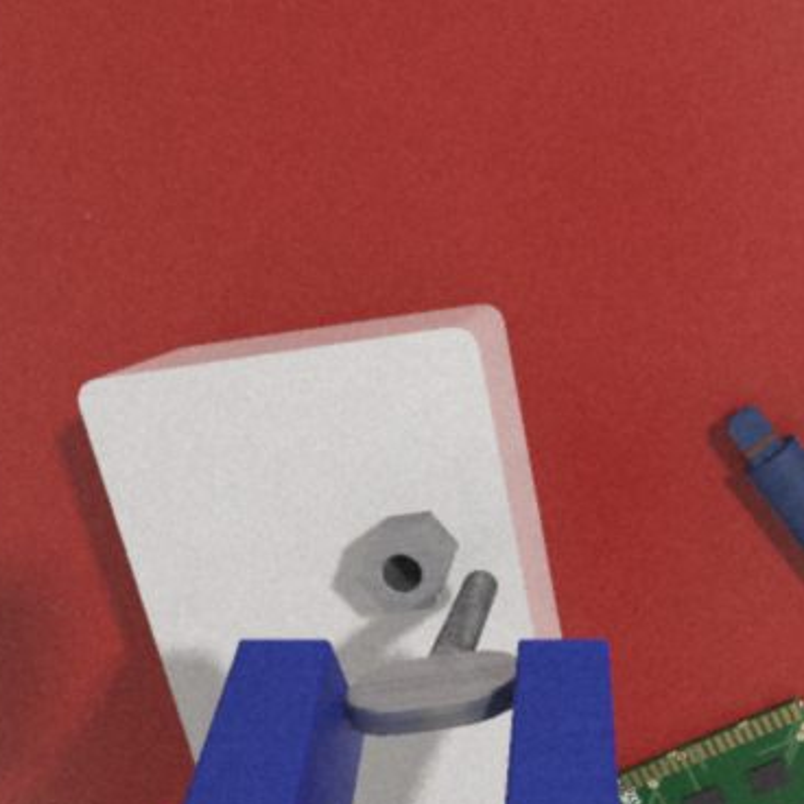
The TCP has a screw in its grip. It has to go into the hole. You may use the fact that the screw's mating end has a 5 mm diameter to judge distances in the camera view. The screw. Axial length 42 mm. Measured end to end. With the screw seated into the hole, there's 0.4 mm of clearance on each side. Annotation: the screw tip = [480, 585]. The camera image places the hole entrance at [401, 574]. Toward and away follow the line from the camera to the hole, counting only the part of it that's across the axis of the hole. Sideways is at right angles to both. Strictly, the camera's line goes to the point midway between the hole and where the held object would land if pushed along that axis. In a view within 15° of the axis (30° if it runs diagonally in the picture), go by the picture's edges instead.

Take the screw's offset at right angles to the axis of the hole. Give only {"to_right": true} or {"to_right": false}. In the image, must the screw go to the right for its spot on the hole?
{"to_right": false}

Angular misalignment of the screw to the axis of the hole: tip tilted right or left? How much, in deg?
Right, 1 degree

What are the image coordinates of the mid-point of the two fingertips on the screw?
[437, 687]

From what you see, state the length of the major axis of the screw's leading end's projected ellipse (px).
35 px

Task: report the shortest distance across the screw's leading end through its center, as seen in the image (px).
32 px

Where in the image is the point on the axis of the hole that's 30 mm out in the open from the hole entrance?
[352, 657]

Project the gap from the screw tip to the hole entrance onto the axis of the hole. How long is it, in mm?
4 mm

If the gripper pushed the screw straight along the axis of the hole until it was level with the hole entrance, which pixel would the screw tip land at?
[484, 576]

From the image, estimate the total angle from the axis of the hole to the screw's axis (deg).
1 degree
